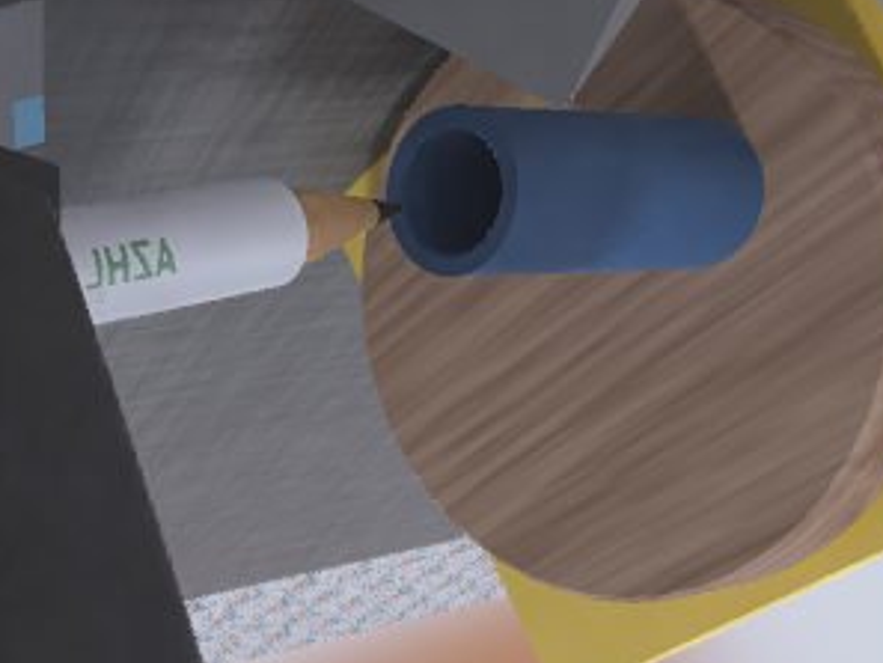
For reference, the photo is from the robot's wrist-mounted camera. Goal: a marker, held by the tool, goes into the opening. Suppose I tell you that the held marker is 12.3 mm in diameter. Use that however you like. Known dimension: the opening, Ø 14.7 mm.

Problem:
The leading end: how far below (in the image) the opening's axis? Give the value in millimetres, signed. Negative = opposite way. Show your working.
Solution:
Leading end at [397, 208], opening at [449, 191]
Gap along the axis ≈ 1.2 mm
Pushed straight in, it lands at [405, 208]
Its miss has a component of 17.1 px toward the bottom of the picture
Scale that way ≈ 8.55 px/mm
Offset = 17.1 / 8.55 = 2.0 mm
Final answer: 2.0
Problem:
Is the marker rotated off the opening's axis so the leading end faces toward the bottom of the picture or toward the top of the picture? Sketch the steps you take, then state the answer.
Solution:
Leading end at [397, 208]
30 mm back along its center line: [207, 243]
If it were straight, that would be at [196, 207]
The difference has a component of 35.3 px toward the bottom of the picture
At about 9.24 px/mm, that's 35.3 / 9.24 = 3.8 mm
Its back end leans asin(3.8 / 30) = 7° that way, so its leading end points toward the top of the picture
Final answer: up
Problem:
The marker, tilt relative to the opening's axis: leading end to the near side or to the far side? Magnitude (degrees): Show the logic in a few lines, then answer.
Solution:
If it were straight, the marker would be seen about 45° from end-on
It's seen about 42° from end-on
Its back end leans 45 - 42 = 3° to the near side, so its leading end points to the far side
Final answer: far side, 3°
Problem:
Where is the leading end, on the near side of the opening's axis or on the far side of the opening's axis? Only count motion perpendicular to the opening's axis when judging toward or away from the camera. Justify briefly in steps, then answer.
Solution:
Leading end at [397, 208], opening at [449, 191]
Gap along the axis ≈ 1.2 mm
Pushed straight in, it lands at [405, 208]
Its miss has a component of 43.1 px to the far side
Scale that way ≈ 6.39 px/mm
Offset = 43.1 / 6.39 = 6.7 mm
Final answer: far side
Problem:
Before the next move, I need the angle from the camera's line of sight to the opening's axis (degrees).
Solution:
43°
